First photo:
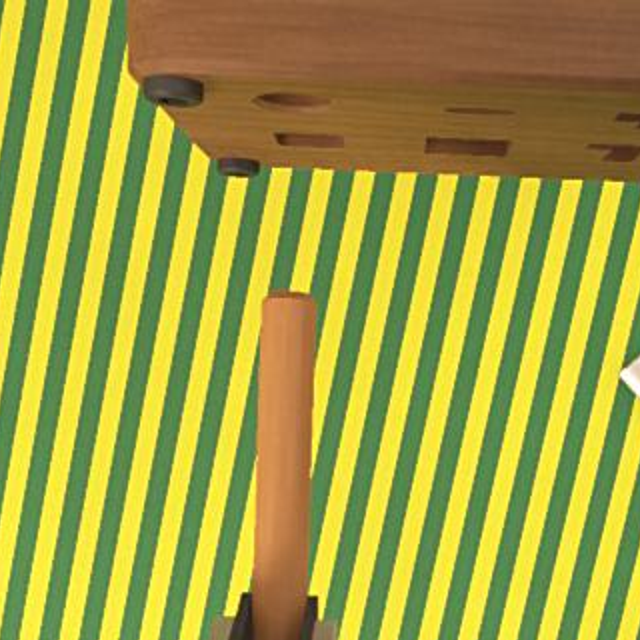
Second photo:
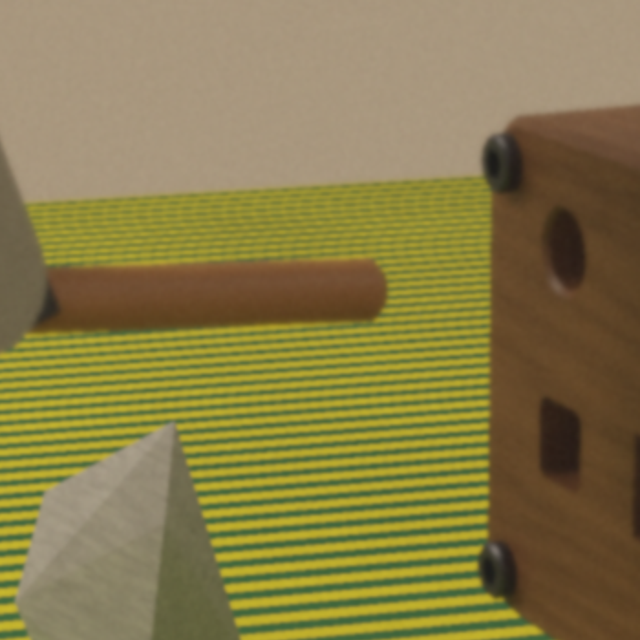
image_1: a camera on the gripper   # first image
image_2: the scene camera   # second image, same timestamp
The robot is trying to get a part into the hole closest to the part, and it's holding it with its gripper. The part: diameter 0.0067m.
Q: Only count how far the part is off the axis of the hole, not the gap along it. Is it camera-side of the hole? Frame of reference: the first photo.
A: No.

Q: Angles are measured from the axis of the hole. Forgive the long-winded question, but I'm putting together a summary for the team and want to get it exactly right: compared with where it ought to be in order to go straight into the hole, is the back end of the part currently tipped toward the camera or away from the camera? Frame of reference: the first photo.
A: Toward
